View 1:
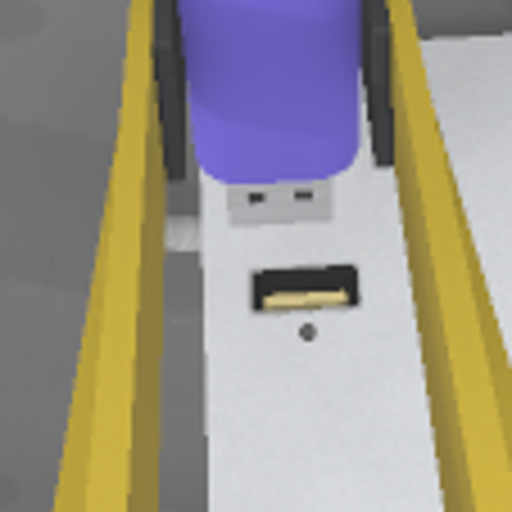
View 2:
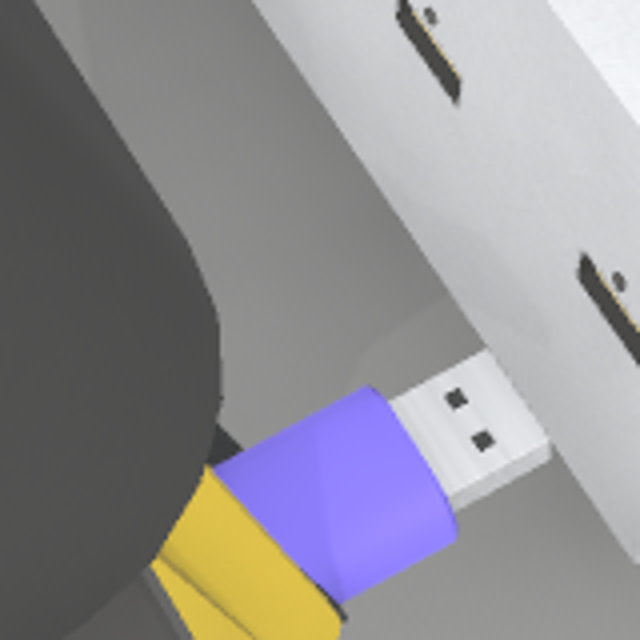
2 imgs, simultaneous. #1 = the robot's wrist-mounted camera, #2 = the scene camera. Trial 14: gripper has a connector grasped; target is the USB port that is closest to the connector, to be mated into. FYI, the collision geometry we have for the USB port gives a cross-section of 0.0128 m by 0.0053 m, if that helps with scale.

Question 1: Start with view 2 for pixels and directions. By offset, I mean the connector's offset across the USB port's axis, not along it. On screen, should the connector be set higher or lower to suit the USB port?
higher
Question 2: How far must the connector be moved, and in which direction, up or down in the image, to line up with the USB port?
4.2 mm up
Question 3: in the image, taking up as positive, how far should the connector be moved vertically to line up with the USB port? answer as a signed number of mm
+4.2 mm
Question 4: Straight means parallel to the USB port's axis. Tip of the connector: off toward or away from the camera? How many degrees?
Toward, 8°
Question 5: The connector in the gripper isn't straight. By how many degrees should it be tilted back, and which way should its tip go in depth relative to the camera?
8°, tip away from the camera
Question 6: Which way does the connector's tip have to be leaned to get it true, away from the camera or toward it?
Away
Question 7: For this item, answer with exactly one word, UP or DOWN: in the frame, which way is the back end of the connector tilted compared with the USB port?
DOWN
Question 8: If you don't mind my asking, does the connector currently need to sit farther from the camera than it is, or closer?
closer
